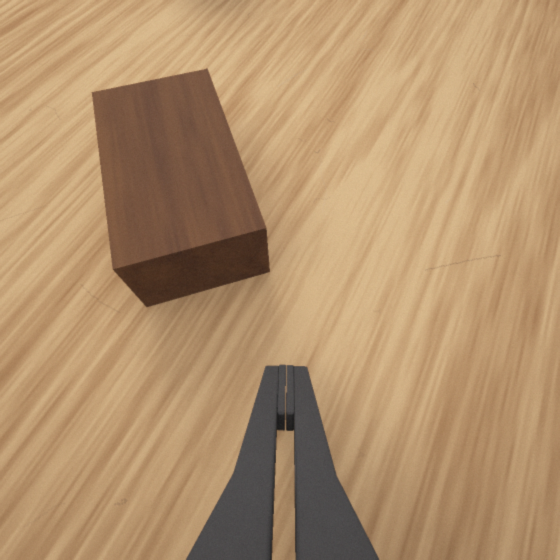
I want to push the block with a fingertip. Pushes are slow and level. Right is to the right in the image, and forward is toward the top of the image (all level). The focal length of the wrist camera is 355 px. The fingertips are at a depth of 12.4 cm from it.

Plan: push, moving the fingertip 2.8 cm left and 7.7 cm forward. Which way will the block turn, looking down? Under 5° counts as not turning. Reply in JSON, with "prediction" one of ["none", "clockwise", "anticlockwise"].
{"prediction": "anticlockwise"}
